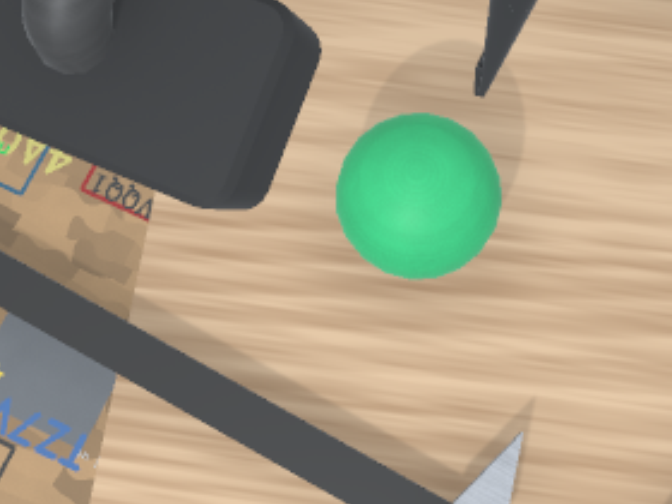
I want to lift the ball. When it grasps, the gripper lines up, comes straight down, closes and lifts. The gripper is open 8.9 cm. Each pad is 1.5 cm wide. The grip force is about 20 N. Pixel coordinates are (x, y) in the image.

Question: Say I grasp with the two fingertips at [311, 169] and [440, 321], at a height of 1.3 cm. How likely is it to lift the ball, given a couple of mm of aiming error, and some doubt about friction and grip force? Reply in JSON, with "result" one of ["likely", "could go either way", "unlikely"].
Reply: {"result": "could go either way"}
